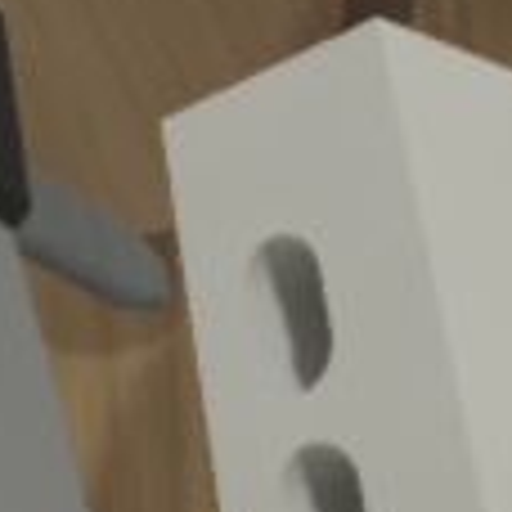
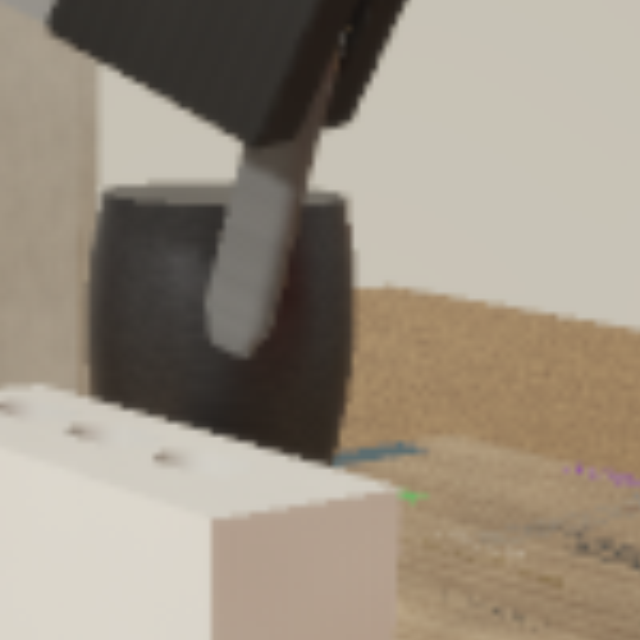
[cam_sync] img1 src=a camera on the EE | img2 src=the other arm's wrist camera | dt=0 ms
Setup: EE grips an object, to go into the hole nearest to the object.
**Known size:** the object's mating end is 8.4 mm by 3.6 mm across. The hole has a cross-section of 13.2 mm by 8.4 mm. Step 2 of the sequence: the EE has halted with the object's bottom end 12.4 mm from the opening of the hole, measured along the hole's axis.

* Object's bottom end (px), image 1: (156, 284)
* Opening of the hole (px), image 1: (286, 313)
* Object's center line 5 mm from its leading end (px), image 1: (109, 257)
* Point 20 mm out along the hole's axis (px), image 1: (115, 264)
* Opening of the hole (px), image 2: (203, 462)
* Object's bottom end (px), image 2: (230, 348)
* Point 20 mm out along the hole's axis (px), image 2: (208, 279)
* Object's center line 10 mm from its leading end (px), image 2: (251, 261)
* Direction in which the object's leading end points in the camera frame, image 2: [-0.24, 0.91, 0.35]
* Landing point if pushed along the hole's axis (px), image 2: (227, 461)
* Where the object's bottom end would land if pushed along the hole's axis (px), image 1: (260, 313)
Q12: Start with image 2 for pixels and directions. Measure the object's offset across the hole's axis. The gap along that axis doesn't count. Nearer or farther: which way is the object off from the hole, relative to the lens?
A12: Farther
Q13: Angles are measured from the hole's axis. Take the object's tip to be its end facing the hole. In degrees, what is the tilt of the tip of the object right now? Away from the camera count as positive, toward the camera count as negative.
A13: +9°
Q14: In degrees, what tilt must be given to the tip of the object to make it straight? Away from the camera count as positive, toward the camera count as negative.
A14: -9°
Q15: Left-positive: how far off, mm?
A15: -2.6 mm
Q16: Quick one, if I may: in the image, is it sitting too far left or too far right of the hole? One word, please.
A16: right
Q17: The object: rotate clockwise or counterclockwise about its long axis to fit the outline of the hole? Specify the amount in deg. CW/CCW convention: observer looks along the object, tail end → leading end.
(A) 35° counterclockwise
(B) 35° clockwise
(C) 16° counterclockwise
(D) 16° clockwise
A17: D
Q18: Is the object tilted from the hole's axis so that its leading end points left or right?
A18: Left
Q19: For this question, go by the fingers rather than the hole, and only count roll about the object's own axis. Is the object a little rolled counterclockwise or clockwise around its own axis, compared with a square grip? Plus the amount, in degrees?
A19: 11° clockwise
